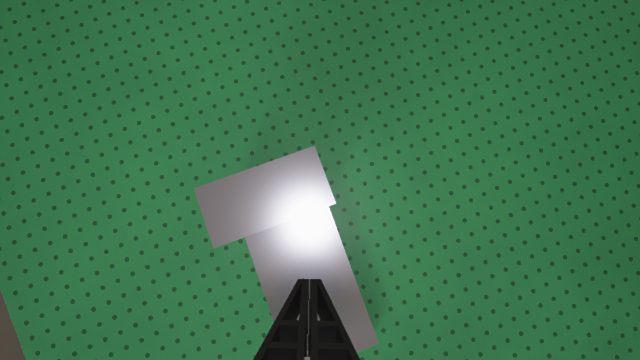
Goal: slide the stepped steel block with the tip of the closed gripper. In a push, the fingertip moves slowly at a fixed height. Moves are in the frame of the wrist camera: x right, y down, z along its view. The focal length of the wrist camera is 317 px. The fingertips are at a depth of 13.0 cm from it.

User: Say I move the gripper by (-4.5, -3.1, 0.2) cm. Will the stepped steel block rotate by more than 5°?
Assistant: Yes.

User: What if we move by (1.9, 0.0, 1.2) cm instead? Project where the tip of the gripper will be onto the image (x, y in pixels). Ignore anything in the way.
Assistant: (352, 282)

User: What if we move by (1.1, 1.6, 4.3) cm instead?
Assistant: (331, 294)

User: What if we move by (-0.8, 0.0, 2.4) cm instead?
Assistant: (293, 275)

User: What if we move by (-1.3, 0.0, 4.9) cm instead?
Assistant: (289, 261)

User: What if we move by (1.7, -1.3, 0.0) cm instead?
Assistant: (351, 260)

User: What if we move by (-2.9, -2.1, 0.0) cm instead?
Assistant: (239, 242)
